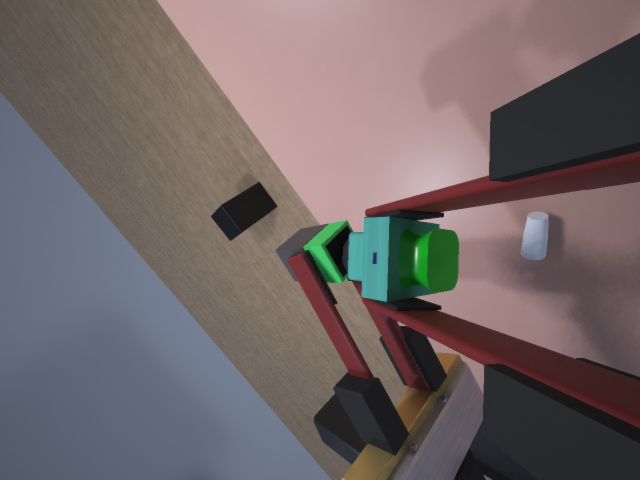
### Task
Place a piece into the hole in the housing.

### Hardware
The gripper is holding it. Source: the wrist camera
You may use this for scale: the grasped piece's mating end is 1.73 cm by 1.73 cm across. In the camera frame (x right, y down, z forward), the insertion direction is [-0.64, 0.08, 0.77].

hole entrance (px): (345, 250)
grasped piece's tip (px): (347, 254)
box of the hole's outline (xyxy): [325, 225, 363, 277]
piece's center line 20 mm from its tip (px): (380, 256)
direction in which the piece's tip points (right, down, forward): [-0.69, -0.01, 0.73]
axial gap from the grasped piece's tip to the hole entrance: 5 mm
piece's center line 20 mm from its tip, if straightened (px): (379, 252)
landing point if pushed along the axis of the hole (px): (340, 255)
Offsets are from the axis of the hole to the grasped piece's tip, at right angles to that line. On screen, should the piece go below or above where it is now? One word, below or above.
above
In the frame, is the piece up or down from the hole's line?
It's down from the line in the frame.
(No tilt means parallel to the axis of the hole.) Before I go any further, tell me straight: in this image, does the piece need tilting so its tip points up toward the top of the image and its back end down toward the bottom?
No
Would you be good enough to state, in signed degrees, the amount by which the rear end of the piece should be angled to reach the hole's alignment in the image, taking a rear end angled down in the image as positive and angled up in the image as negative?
-5°
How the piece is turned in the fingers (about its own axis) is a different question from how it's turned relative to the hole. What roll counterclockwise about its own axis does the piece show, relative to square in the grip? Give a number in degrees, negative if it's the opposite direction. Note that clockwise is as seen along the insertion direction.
0
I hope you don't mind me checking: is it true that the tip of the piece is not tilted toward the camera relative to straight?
No
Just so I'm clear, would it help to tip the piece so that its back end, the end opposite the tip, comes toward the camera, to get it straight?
Yes
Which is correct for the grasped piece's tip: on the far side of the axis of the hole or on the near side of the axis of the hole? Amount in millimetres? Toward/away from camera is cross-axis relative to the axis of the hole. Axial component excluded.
near side, 3 mm
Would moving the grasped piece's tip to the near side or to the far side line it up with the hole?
far side
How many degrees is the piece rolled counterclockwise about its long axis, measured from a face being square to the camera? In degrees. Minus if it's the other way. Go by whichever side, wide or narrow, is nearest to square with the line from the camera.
2
